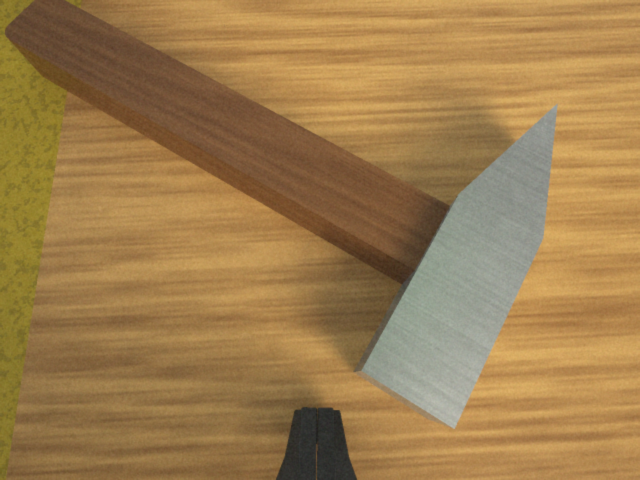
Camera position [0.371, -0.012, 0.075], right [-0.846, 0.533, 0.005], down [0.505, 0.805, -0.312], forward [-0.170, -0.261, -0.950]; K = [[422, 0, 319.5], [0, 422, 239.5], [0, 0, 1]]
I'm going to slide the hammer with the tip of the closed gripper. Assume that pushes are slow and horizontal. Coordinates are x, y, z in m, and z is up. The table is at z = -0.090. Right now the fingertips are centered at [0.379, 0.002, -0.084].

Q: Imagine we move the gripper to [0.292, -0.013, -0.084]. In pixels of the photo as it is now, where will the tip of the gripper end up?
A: [485, 263]

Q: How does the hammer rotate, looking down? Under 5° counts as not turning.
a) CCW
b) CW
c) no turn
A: a
